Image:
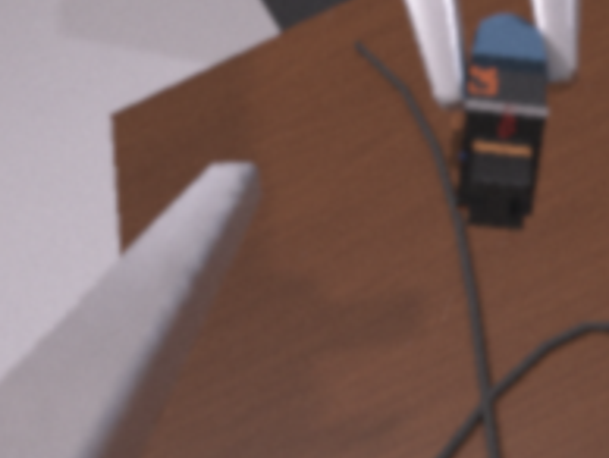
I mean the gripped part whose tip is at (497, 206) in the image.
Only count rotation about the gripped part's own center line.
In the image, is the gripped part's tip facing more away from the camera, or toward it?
Toward
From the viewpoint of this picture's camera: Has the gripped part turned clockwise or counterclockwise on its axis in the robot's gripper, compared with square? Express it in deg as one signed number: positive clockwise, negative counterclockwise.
20
